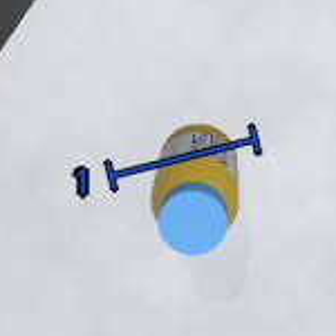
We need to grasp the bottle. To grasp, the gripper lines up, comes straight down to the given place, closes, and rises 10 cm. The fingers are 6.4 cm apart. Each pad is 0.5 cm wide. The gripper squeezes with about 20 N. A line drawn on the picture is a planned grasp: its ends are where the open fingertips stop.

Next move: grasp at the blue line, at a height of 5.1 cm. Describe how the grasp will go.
It slips out as the fingers close.
